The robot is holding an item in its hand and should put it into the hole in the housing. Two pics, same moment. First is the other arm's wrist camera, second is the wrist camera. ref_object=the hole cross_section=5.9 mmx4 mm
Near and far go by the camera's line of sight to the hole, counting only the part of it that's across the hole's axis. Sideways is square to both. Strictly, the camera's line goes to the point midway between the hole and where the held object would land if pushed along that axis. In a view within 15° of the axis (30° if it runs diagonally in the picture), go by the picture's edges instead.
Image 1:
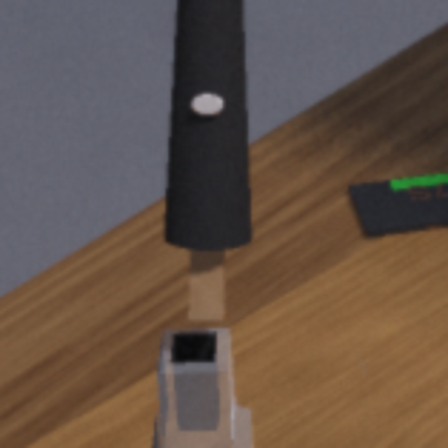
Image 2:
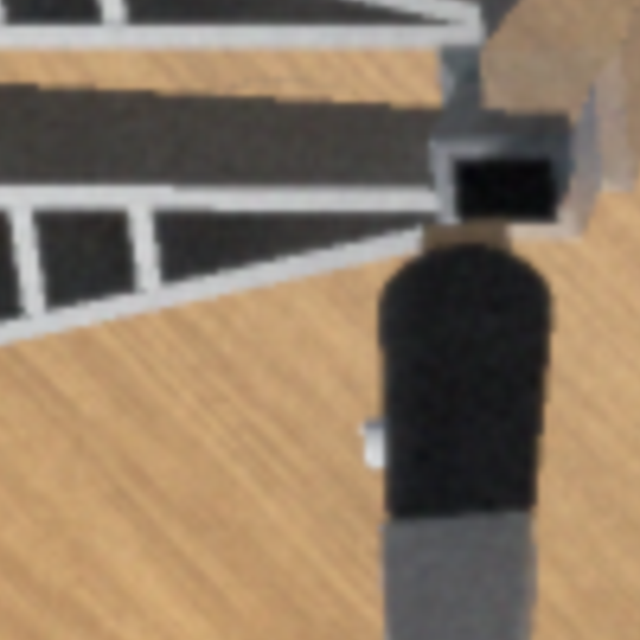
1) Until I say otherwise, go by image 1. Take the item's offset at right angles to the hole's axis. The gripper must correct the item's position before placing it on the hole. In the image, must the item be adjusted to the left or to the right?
To the left
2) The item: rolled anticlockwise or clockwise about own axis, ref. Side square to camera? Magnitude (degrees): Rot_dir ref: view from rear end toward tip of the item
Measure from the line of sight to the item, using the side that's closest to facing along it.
clockwise, 1.8°
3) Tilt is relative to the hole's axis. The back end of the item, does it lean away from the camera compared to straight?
Yes
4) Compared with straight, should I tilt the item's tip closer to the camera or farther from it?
Farther from the camera.
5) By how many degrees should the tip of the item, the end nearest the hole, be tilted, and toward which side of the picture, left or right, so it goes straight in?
4.8° to the right
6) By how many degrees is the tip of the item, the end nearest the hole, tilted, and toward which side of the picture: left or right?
4.8° to the left
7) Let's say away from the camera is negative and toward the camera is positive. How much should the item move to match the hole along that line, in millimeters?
-1.7 mm
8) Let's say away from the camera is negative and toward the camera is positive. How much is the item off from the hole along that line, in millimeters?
+1.7 mm
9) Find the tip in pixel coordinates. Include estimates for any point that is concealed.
(207, 313)
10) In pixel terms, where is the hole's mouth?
(194, 347)
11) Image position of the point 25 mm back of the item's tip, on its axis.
(209, 57)
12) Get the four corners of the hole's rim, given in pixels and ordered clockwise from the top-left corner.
(175, 334), (215, 332), (213, 360), (172, 362)
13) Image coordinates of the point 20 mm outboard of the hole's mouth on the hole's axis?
(179, 156)
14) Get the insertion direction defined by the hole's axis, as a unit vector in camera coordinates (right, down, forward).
[0.07, 0.97, 0.25]
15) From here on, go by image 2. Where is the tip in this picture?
(467, 245)
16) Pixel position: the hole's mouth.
(504, 190)
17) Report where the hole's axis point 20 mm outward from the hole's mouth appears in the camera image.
(438, 341)
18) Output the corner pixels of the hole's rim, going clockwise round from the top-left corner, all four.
(453, 160), (549, 159), (555, 220), (460, 220)
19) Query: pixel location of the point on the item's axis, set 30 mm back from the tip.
(459, 530)
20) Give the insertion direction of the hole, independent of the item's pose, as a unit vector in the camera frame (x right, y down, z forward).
[0.23, -0.28, 0.93]
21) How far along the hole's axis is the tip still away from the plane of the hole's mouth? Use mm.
4.3 mm
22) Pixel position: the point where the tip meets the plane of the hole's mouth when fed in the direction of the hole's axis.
(481, 214)
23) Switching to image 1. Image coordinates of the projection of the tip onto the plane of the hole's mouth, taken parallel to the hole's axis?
(210, 354)
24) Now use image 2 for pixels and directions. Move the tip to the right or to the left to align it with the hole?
right
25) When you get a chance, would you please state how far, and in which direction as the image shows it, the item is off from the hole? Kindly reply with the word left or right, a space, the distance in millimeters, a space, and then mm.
left 0.7 mm
